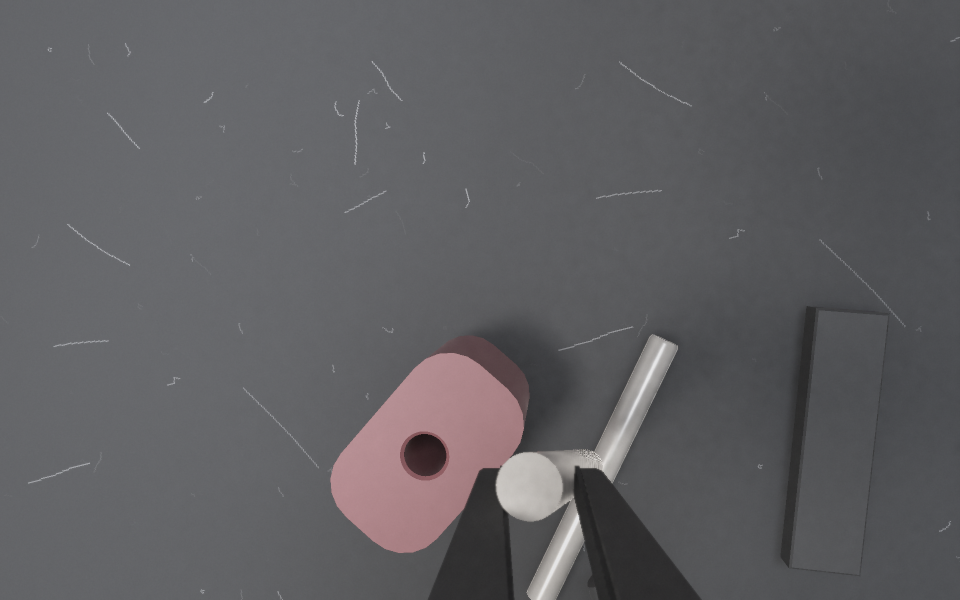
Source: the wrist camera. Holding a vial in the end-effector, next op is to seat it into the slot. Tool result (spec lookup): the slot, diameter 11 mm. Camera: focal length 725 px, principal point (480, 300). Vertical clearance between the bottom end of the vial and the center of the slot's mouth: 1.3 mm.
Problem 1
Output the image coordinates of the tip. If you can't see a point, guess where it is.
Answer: (585, 467)

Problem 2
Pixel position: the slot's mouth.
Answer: (424, 456)

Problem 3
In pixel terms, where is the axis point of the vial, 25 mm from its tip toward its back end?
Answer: (575, 470)

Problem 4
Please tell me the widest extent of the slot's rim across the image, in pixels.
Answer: 43

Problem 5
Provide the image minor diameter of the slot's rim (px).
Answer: 41

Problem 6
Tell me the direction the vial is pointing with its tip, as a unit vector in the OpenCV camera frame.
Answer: [0.22, 0.19, 0.96]

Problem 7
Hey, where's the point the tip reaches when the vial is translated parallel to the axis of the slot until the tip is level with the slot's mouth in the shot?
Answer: (585, 465)

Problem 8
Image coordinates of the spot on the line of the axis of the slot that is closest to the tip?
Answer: (423, 457)

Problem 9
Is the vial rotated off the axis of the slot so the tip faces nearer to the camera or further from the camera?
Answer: further

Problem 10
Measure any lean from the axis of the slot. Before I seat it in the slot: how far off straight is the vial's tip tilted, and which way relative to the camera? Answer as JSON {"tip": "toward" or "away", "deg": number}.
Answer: {"tip": "away", "deg": 12}

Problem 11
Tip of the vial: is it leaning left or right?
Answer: Right.

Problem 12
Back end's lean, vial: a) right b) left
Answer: b
